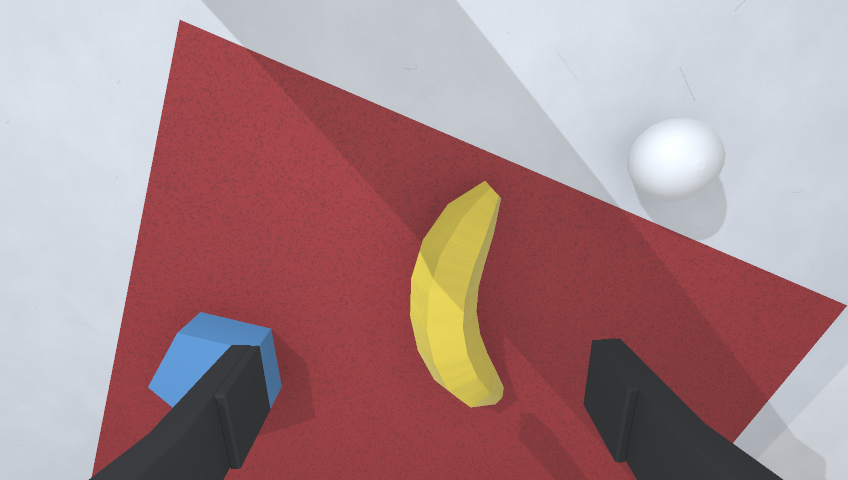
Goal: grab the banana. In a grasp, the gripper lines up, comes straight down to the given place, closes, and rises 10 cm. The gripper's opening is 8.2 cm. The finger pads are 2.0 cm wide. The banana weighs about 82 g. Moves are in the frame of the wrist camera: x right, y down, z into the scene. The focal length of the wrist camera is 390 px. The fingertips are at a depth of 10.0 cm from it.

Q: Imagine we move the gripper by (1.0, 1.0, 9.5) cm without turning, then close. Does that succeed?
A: No
